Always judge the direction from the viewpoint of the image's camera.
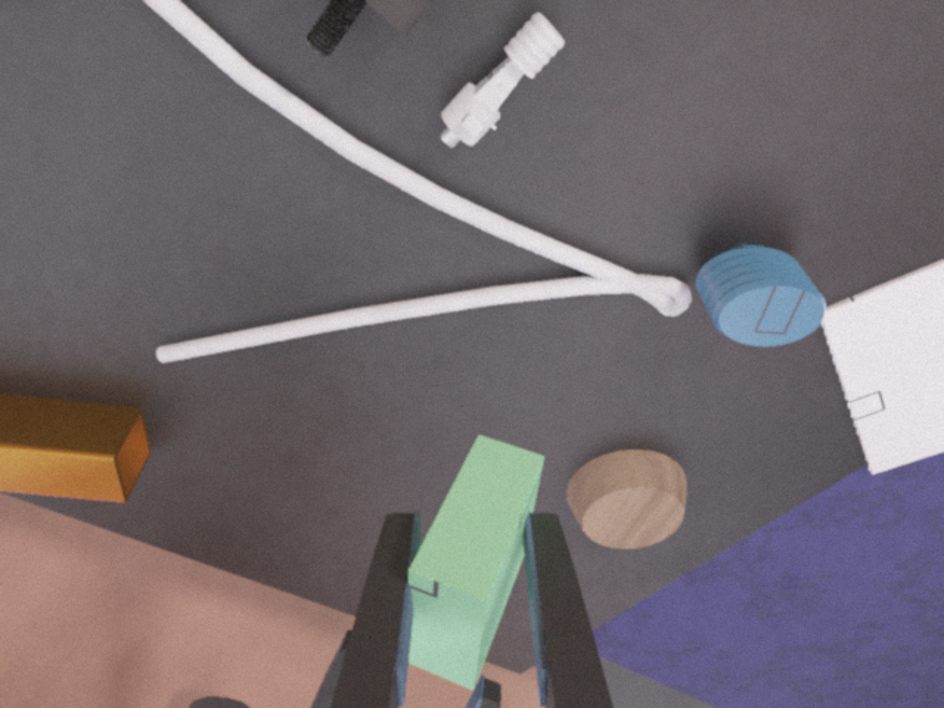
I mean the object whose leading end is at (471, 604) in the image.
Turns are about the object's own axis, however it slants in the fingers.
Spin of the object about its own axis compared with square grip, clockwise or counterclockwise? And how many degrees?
clockwise, 21°
